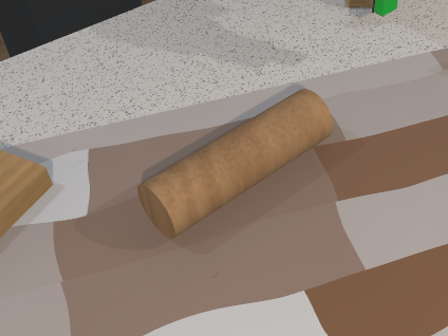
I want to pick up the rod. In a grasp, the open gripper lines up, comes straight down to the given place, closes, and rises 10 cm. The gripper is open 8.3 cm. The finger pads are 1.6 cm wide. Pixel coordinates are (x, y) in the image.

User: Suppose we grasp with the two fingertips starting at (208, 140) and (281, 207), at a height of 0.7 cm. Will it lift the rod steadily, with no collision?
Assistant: Yes
